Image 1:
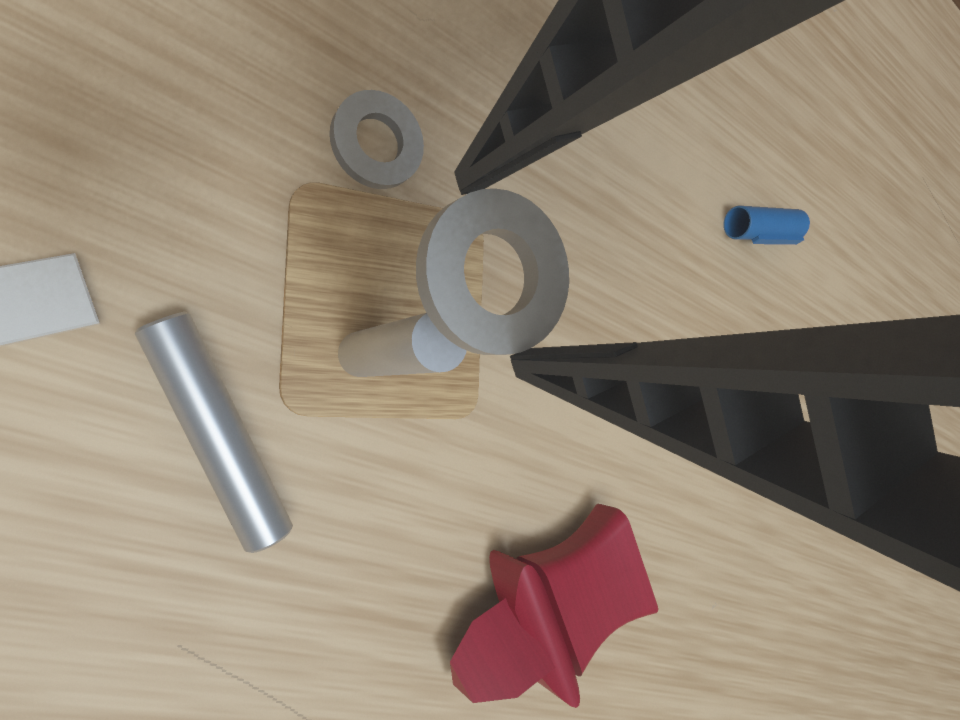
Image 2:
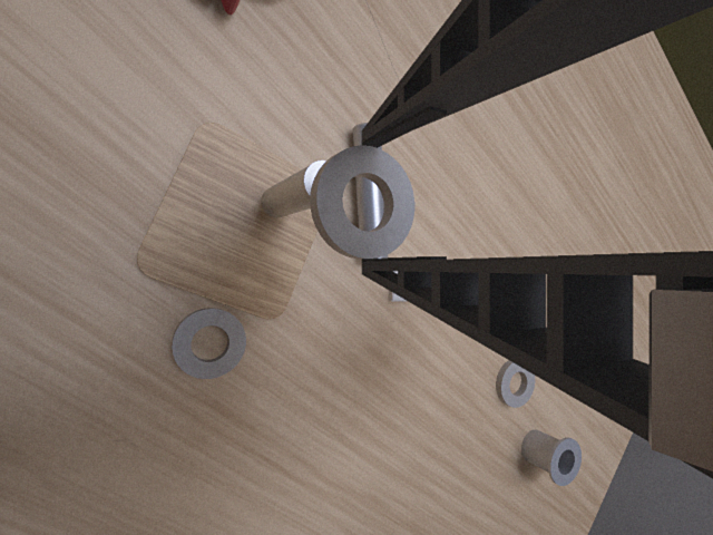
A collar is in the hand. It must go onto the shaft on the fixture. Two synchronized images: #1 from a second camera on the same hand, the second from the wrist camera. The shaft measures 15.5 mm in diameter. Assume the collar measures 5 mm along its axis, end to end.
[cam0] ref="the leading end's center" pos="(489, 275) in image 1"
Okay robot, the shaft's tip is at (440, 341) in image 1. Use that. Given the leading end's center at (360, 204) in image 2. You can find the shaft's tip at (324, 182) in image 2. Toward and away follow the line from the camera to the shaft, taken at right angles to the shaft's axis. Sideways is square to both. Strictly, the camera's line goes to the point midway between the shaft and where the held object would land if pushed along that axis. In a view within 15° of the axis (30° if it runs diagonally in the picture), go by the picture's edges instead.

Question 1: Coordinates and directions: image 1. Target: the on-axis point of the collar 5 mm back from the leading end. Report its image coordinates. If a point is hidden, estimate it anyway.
(501, 272)

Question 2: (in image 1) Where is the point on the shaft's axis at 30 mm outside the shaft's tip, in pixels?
(503, 331)

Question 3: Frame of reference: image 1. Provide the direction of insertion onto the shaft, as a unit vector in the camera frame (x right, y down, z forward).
[-0.49, 0.03, 0.87]

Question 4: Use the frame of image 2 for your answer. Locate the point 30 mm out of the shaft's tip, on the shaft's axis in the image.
(362, 166)

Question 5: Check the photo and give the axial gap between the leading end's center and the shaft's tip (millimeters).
29.9

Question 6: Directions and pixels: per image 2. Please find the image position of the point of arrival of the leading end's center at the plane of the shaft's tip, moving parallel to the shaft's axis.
(322, 214)

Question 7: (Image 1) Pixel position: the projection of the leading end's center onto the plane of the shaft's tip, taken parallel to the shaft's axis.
(428, 295)

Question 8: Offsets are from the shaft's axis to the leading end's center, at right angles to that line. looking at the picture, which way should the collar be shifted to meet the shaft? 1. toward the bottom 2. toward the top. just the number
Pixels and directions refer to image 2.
2

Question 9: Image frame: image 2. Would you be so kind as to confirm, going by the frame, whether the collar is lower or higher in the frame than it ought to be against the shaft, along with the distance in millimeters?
Lower, 10.6 mm

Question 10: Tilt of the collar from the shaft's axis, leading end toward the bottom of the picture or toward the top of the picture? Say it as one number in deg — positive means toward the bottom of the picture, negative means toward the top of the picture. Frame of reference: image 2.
+1

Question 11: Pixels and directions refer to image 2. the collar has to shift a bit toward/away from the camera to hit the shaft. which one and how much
away, 4.8 mm

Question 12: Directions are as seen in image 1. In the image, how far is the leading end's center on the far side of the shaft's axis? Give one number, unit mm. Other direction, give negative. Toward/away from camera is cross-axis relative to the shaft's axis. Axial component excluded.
-0.3
